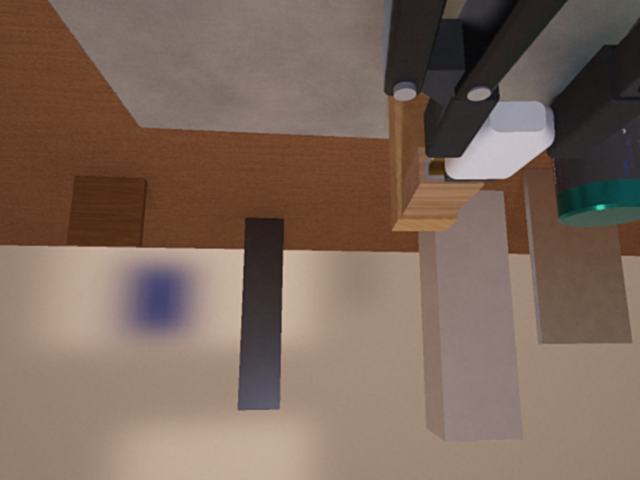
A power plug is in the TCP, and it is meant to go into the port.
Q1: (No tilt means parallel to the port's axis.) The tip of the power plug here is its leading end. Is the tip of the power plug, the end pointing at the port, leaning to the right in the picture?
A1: Yes
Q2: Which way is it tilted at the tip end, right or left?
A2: right
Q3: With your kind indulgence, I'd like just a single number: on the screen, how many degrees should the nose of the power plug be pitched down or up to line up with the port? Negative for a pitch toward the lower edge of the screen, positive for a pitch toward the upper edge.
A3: -4°
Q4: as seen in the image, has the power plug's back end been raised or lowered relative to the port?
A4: it's been lowered.
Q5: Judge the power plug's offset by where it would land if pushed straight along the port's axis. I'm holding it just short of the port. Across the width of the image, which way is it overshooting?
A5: To the right.
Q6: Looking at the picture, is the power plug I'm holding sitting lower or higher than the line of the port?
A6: lower
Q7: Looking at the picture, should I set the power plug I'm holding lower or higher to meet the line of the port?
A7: higher
